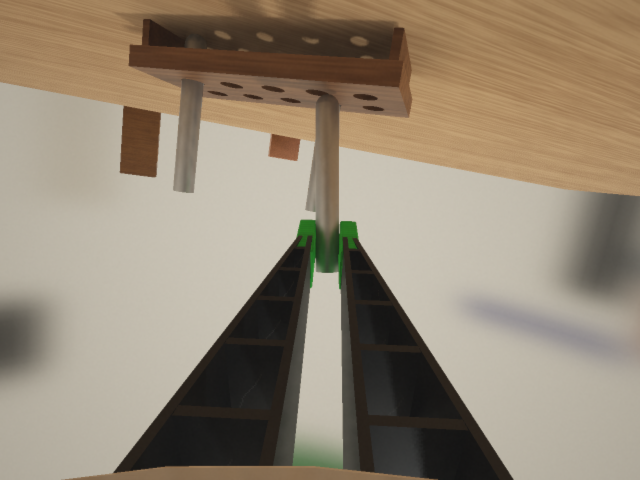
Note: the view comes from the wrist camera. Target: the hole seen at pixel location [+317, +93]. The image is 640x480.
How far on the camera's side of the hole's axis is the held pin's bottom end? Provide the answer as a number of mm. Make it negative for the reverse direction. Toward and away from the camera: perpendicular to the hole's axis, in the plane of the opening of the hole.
5
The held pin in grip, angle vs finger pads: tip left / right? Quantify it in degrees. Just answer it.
2° left
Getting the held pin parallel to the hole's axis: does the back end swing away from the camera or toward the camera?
away
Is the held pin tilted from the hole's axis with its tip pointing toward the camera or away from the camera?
away
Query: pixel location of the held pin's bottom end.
(327, 94)
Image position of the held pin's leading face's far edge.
(327, 96)
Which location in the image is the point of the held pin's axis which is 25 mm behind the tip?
(327, 167)
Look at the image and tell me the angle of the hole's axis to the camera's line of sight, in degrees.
78
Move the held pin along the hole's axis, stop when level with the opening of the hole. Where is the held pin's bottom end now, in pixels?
(327, 91)
